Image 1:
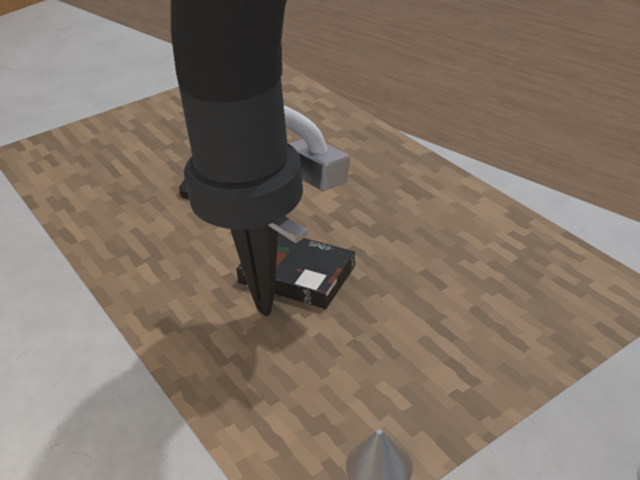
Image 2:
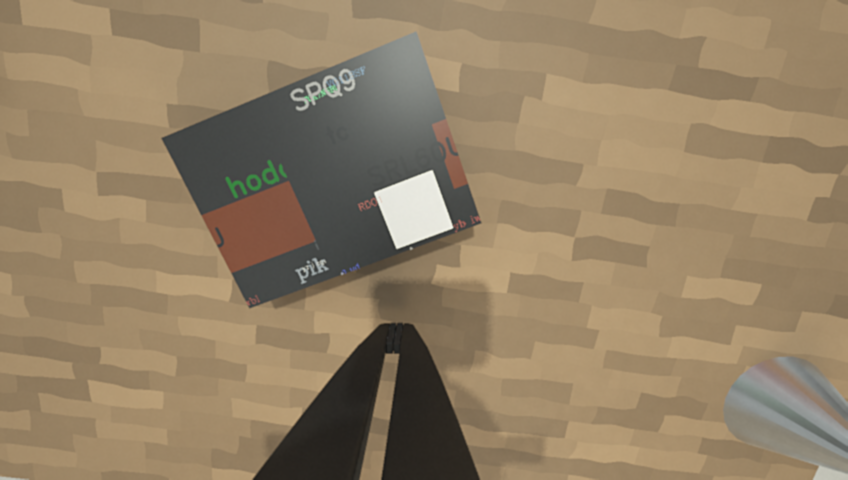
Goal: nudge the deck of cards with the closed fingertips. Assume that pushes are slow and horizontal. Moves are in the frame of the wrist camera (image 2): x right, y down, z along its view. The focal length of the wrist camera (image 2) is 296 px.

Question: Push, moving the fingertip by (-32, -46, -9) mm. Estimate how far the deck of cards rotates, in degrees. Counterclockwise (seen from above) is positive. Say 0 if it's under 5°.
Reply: -27

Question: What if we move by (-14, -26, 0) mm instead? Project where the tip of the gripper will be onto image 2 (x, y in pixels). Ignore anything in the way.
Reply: (362, 262)

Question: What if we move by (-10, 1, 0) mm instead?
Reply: (372, 329)

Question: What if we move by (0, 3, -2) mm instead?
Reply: (396, 335)
